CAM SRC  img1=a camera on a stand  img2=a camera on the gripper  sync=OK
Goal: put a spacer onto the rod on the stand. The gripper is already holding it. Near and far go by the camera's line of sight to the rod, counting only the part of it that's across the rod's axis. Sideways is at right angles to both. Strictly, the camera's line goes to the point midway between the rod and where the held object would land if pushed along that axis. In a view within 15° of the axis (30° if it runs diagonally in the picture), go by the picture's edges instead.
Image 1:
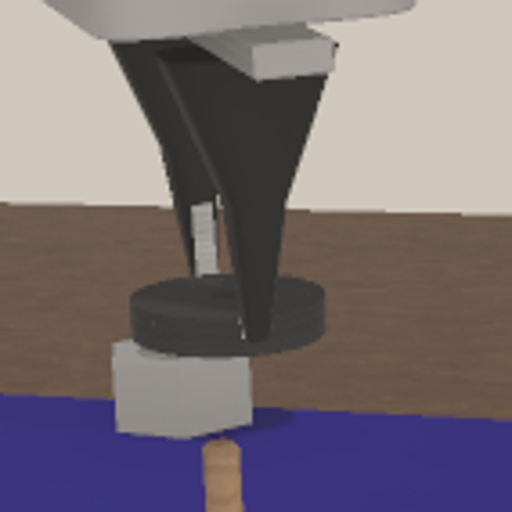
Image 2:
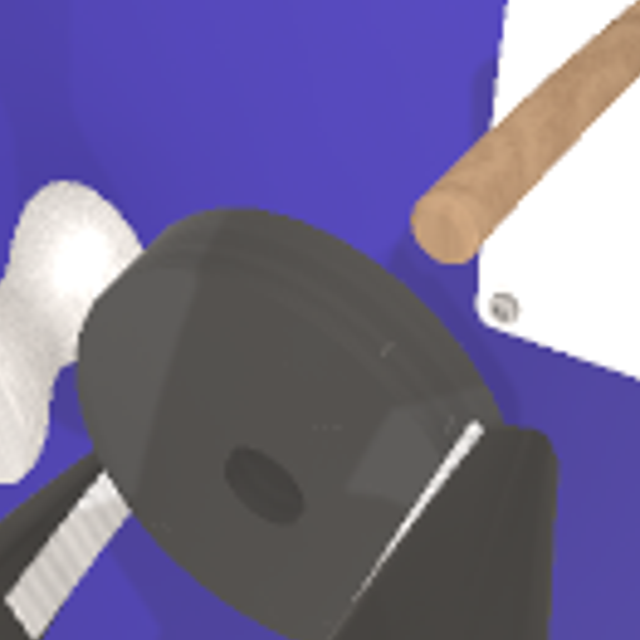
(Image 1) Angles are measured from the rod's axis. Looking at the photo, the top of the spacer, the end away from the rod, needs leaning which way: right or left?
left
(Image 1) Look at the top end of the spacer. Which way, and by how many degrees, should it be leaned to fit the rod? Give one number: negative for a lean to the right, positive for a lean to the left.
+2°
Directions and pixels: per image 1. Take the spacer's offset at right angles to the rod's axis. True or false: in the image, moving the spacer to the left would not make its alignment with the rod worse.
True
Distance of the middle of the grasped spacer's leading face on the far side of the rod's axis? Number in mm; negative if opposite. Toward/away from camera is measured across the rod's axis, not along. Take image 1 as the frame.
-0.4
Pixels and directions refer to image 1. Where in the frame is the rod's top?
[220, 442]
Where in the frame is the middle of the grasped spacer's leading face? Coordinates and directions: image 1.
[228, 333]
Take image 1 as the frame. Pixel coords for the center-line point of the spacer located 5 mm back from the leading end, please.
[227, 308]
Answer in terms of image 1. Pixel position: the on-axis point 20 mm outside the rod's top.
[213, 343]
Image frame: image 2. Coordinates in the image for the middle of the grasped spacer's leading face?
[312, 418]
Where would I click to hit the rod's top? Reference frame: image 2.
[438, 236]
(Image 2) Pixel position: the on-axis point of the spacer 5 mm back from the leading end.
[281, 462]
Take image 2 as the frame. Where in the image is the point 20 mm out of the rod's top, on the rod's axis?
[318, 373]
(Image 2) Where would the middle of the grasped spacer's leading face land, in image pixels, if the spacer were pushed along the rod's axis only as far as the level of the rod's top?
[440, 264]
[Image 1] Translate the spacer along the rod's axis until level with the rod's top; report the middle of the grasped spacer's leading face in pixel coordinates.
[235, 442]
